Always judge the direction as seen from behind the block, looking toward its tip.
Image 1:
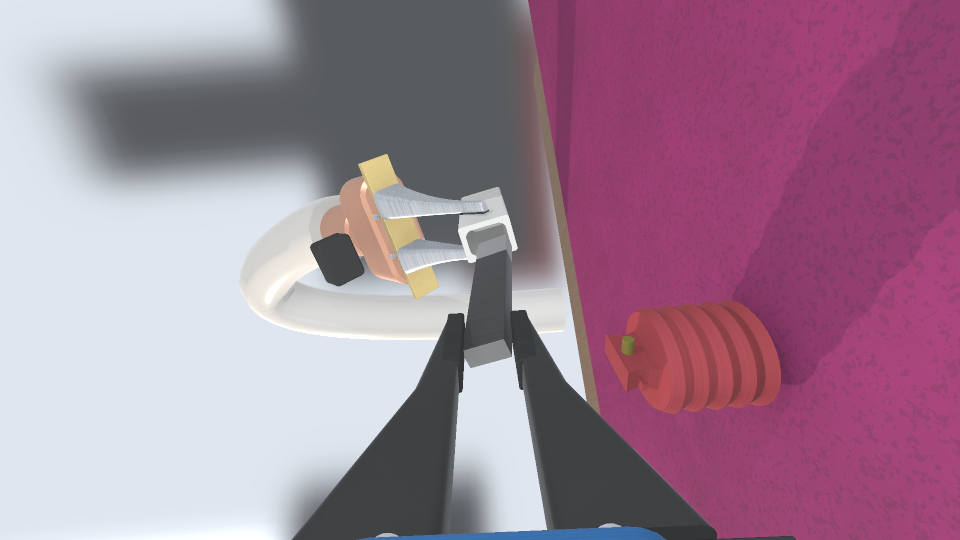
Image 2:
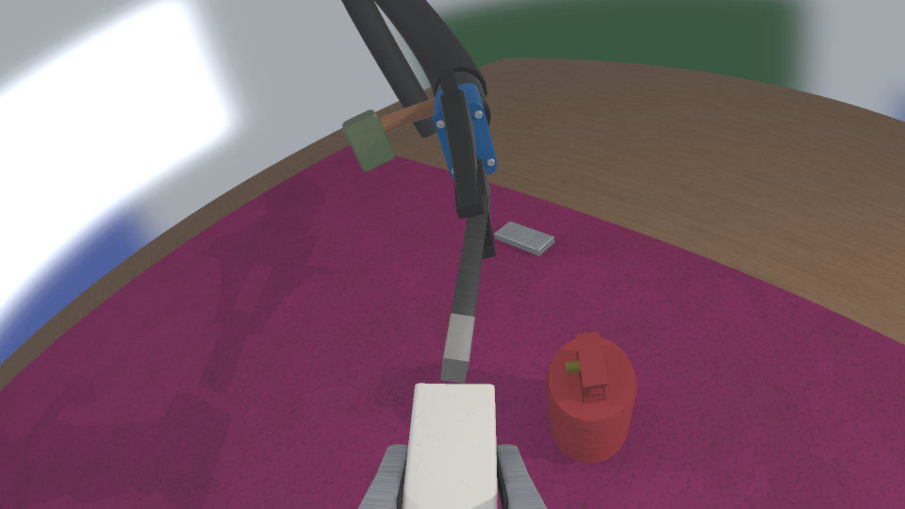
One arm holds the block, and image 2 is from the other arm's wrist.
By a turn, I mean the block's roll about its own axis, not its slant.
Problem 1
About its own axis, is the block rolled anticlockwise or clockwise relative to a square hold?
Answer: Anticlockwise
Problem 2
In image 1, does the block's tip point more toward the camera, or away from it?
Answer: Away
